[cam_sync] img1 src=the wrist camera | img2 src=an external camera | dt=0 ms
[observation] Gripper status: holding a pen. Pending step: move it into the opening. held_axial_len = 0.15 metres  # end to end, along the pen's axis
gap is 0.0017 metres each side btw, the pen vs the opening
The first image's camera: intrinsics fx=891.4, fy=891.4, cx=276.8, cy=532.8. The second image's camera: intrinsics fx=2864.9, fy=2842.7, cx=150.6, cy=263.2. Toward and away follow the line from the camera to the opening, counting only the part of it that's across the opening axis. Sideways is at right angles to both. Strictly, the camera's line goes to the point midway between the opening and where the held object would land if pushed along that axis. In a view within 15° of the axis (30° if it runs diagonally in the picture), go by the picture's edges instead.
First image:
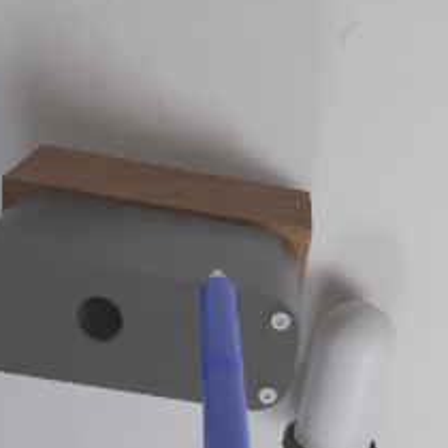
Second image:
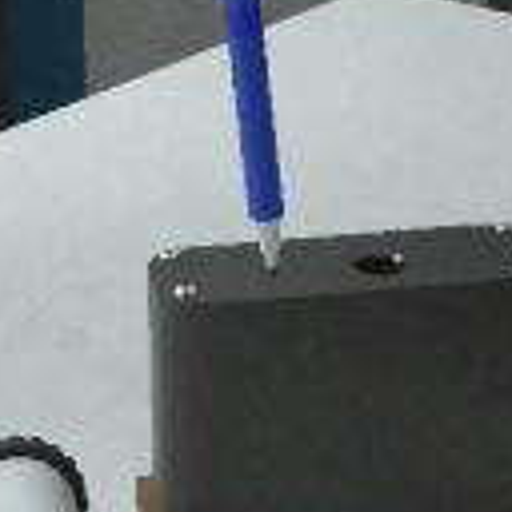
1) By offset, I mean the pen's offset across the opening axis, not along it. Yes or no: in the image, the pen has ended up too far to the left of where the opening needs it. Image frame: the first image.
No

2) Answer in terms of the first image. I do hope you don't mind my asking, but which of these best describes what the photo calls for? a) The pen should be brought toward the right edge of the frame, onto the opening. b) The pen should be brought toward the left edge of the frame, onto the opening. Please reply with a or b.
b

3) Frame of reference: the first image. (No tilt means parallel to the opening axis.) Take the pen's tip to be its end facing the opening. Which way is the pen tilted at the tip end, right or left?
Left

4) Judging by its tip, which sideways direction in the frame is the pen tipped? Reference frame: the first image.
Left

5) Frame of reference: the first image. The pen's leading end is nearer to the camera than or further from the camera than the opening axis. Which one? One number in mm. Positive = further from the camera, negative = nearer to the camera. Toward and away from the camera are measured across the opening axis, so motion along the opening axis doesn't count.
-25.3
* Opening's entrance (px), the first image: [98, 319]
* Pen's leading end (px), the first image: [216, 268]
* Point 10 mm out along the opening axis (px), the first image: [90, 334]
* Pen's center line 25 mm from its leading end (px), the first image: [219, 311]
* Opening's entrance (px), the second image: [380, 264]
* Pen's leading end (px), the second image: [274, 281]
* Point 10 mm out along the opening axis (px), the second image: [381, 220]
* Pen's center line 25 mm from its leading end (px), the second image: [260, 166]
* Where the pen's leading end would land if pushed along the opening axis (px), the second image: [274, 310]
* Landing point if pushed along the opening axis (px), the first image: [218, 259]

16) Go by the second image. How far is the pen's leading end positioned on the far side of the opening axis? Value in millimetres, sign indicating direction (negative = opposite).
-24.2
